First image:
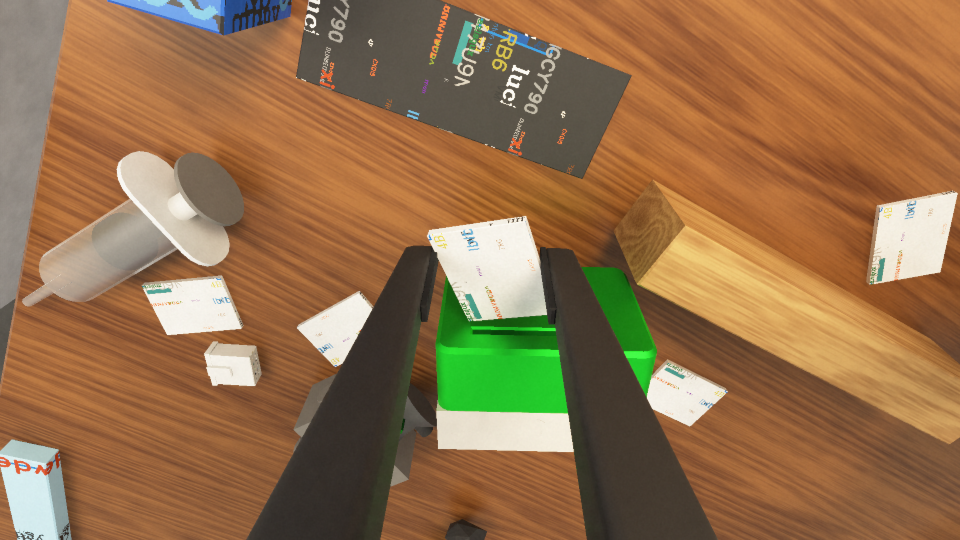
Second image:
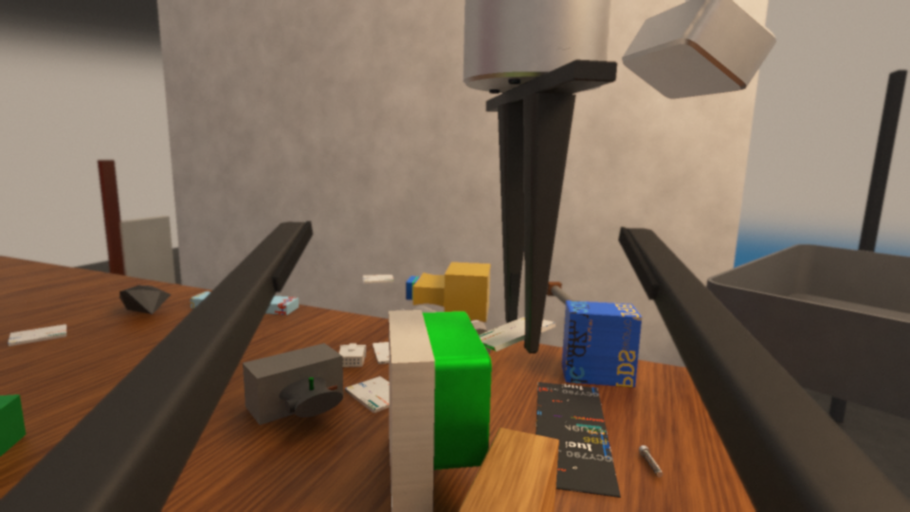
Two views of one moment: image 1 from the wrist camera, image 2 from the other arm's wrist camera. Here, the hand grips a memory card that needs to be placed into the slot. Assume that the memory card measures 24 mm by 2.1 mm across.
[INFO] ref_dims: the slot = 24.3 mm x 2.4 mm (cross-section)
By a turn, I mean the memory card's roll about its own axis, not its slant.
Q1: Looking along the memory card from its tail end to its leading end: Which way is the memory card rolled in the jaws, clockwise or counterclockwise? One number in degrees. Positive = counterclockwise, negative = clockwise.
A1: -7.6

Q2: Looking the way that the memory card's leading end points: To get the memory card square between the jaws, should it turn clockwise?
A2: No

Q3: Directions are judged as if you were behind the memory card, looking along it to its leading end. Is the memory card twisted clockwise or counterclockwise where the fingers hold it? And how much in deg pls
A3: Clockwise, 7.6°
